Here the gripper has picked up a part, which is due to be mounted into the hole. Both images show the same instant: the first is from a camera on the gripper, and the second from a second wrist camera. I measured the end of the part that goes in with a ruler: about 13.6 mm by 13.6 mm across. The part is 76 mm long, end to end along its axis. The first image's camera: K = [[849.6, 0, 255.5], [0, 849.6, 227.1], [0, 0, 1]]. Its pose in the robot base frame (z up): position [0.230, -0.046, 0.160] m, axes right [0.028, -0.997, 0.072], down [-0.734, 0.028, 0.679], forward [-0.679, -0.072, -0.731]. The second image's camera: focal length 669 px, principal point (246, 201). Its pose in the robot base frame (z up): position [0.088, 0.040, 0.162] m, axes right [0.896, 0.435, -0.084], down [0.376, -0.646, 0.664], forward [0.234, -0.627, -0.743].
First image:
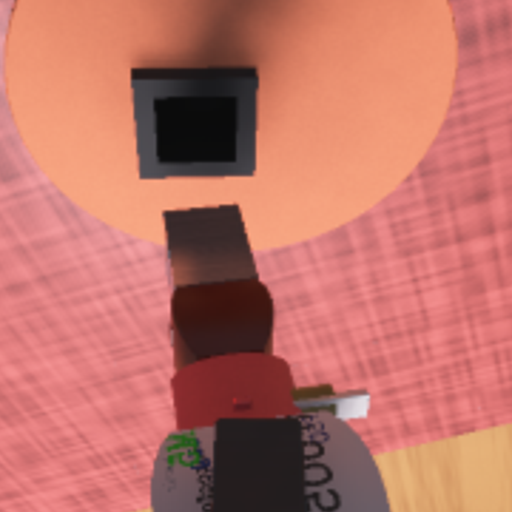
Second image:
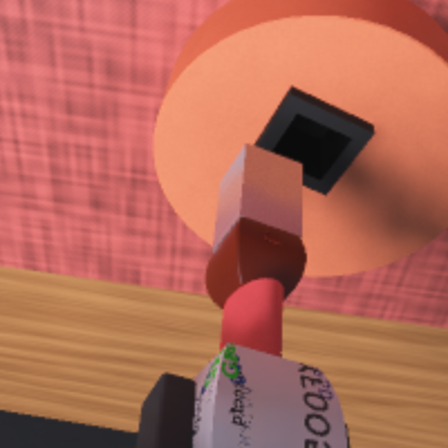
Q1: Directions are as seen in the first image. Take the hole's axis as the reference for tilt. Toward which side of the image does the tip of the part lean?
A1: Left

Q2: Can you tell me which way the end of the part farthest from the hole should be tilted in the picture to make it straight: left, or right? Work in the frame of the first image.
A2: Left

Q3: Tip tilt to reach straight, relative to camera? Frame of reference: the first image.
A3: 4° toward the camera.

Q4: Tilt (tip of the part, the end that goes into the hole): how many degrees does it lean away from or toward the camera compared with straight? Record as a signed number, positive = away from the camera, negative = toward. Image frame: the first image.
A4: 4°

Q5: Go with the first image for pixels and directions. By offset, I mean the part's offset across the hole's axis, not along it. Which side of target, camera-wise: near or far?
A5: Far.

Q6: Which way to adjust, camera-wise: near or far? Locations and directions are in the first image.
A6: Near.
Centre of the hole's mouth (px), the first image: (196, 130)
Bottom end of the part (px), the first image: (201, 235)
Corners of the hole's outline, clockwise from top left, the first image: (153, 97), (237, 96), (236, 161), (157, 163)
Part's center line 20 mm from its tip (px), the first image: (217, 311)
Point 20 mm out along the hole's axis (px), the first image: (198, 201)
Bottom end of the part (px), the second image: (260, 171)
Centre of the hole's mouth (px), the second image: (309, 148)
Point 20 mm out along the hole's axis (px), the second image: (308, 203)
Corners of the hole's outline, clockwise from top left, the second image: (297, 112), (352, 138), (320, 180), (267, 157)
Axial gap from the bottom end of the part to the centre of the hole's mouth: 15.8 mm
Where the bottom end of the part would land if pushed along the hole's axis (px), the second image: (265, 129)
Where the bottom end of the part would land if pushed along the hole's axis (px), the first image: (199, 179)

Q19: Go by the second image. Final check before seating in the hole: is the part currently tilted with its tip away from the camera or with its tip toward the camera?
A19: It is tilted with its tip 8° toward the camera.

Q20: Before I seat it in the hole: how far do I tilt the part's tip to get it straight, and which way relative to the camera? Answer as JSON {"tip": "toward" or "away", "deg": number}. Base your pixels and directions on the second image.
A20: {"tip": "away", "deg": 8}

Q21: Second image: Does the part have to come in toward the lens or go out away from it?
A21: out
